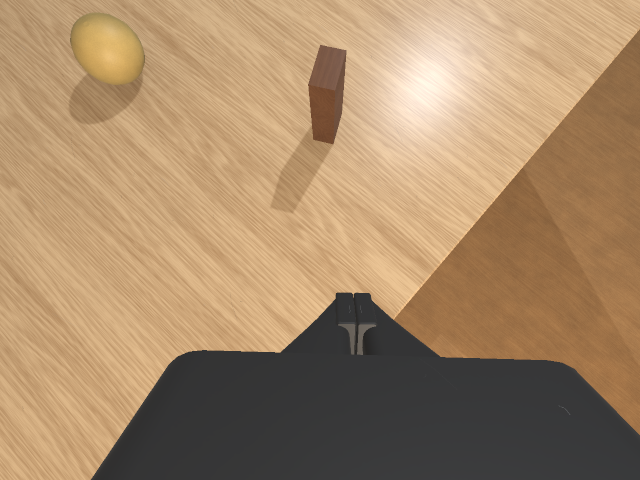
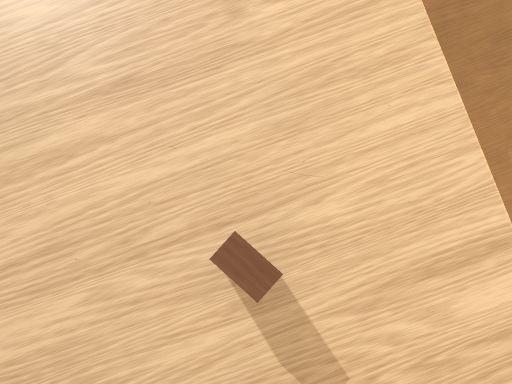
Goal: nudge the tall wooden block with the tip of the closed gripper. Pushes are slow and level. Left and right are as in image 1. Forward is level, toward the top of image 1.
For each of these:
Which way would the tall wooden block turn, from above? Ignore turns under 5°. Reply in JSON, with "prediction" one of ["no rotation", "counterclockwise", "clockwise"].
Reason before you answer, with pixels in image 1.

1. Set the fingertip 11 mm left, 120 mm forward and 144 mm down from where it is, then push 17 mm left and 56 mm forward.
Center of mass: [327, 101]
Path: [326, 174] to [308, 119]
Looking along the push, its line passes 18 mm left of the center of mass.
Pushing on the left turns it clockwise.
Answer: {"prediction": "clockwise"}
